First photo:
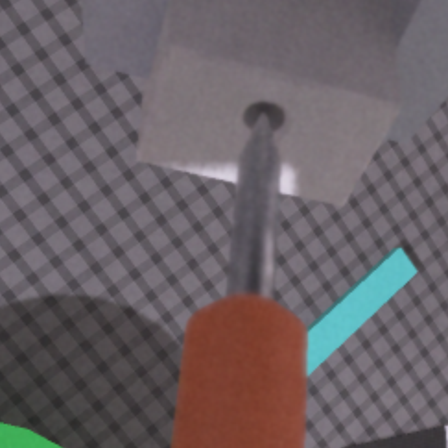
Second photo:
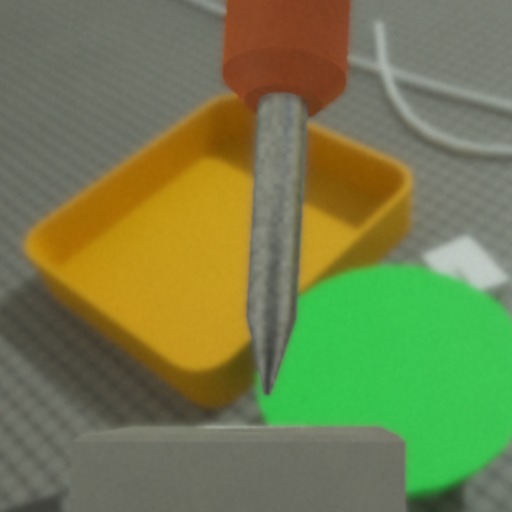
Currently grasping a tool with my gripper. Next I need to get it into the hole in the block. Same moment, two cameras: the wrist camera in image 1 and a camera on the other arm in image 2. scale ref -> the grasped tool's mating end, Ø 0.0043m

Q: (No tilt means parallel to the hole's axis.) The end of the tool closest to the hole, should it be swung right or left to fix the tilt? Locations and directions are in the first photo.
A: It should be swung left.
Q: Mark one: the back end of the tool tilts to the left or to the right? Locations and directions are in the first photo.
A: left
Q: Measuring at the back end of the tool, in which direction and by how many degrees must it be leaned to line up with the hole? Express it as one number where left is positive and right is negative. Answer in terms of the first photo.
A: -3°
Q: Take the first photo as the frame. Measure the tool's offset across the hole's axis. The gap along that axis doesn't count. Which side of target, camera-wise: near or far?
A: Near.
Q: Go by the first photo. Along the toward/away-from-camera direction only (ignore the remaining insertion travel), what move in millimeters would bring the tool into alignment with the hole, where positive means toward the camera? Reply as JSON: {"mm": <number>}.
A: {"mm": -4}
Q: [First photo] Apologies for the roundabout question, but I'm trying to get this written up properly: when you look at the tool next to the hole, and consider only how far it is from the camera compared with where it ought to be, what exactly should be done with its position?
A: Move it farther from the camera
